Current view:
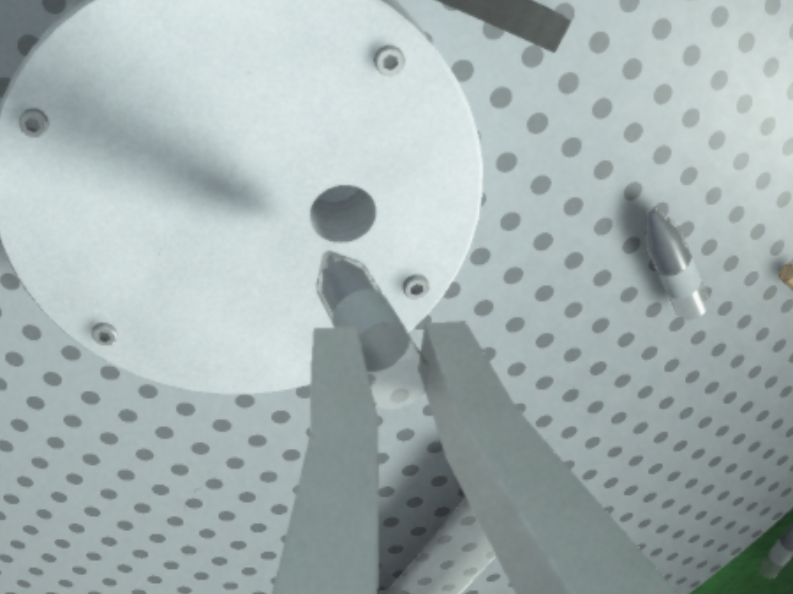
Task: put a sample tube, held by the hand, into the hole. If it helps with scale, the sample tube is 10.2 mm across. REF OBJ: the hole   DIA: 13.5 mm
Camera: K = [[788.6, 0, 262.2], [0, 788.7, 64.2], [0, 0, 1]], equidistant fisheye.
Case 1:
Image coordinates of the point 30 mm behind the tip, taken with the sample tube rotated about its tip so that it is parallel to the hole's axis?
[344, 358]
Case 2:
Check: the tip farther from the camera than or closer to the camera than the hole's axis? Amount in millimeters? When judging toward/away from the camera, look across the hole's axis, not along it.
Farther, 2.6 mm
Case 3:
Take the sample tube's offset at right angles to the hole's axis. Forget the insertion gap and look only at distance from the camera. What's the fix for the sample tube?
Move it toward the camera.
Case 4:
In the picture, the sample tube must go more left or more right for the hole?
More right
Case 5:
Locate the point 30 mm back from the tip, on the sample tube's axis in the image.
[383, 352]
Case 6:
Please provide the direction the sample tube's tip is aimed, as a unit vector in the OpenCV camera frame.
[-0.22, -0.31, 0.92]
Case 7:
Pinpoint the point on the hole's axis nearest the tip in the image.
[348, 240]
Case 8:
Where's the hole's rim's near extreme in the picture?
[337, 185]
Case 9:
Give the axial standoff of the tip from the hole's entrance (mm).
10.0 mm
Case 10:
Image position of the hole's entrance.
[343, 214]
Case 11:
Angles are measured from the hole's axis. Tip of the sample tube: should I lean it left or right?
Right.
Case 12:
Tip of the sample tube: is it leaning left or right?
Left.
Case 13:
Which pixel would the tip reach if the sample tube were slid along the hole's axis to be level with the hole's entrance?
[323, 229]
